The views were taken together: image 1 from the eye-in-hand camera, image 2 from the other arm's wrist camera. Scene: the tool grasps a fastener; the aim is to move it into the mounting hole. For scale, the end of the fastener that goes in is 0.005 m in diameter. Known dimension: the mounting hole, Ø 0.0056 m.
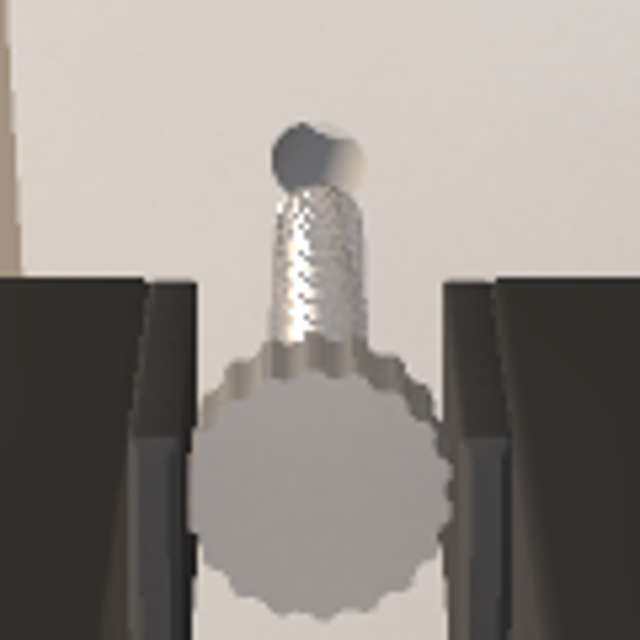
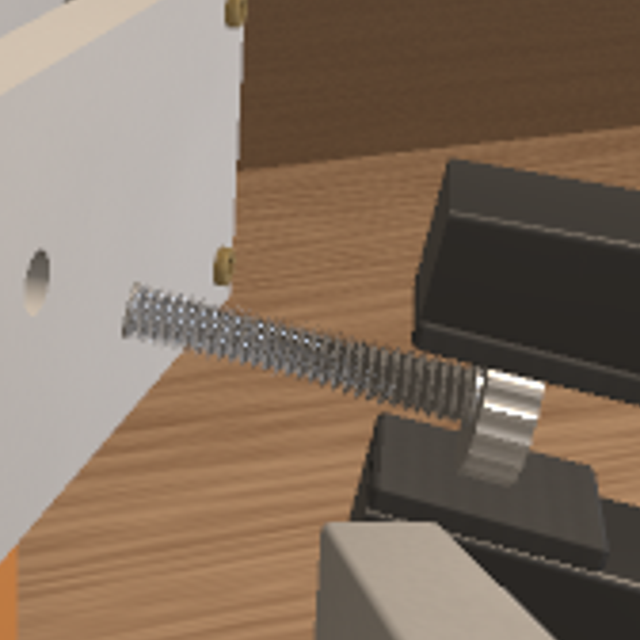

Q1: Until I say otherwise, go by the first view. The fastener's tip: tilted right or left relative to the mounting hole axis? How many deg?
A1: Left, 6°

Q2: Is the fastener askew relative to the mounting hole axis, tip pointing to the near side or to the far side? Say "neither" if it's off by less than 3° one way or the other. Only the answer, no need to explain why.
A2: Far side

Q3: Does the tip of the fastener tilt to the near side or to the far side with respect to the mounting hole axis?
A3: Far side

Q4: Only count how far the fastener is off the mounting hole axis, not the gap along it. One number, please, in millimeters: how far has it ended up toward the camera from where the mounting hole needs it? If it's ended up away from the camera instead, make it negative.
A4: +1 mm

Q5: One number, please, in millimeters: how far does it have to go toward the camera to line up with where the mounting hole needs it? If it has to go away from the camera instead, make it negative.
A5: -1 mm
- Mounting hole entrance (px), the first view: [318, 163]
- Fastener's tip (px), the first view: [318, 224]
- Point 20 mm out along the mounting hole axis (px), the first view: [253, 367]
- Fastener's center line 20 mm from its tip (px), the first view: [318, 384]
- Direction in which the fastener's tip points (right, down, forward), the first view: [0.00, -0.18, 0.98]
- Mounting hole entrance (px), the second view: [37, 282]
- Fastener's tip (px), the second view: [128, 309]
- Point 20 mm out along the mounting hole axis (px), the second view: [276, 323]
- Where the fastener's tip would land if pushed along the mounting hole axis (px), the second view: [40, 293]
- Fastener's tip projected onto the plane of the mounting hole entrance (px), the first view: [340, 152]

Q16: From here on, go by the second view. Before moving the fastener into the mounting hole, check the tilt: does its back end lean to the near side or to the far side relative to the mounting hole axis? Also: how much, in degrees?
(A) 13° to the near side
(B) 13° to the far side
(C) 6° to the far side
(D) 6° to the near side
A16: B

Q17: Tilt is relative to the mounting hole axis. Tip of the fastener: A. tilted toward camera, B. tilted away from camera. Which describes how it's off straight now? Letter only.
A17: A
